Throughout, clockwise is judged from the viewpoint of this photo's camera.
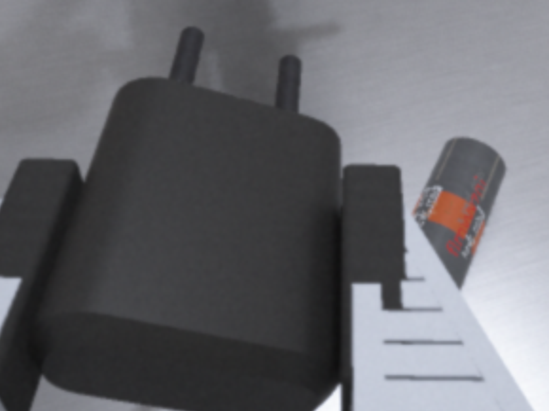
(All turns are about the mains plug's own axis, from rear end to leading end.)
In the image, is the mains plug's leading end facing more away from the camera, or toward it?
away
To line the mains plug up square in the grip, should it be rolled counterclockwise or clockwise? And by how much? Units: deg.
counterclockwise, 20°
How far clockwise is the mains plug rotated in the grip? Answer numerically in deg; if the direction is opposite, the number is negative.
20
